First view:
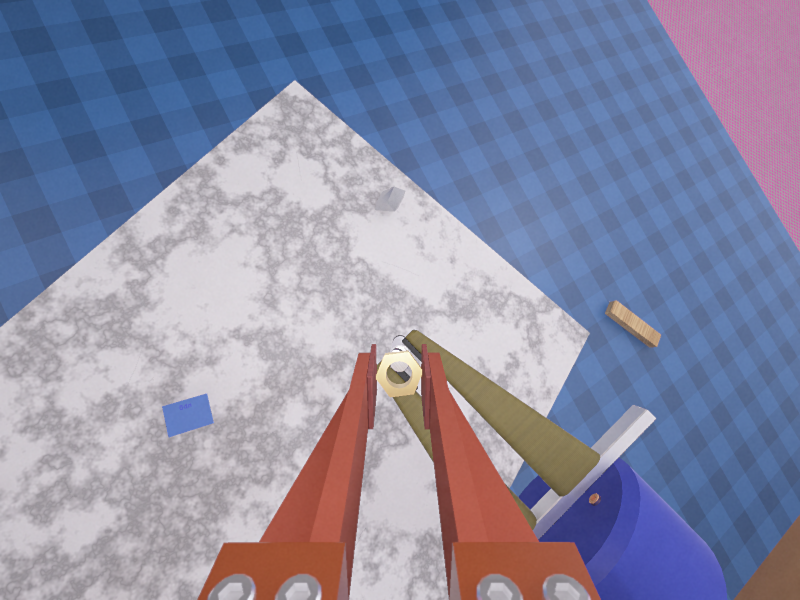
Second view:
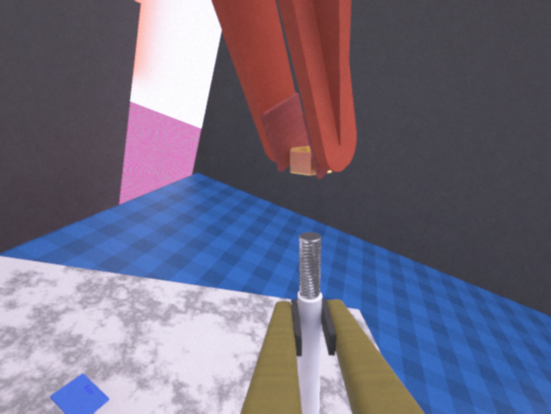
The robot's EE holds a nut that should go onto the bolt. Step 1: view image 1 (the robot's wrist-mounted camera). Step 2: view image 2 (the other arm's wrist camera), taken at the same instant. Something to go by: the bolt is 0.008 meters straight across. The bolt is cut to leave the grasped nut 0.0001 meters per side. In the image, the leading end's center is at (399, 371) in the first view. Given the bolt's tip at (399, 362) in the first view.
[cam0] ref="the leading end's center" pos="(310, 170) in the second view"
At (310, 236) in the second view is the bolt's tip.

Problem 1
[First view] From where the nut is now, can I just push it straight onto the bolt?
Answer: Yes. It's lined up and straight, so slide it straight on.
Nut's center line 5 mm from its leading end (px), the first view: (399, 373)
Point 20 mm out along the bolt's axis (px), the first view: (399, 369)
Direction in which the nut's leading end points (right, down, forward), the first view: [0.00, 0.06, 1.00]
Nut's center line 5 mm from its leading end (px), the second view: (310, 154)
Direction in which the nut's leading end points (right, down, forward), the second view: [0.03, 0.94, 0.33]
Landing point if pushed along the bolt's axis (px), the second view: (310, 236)
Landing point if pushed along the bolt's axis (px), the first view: (399, 362)
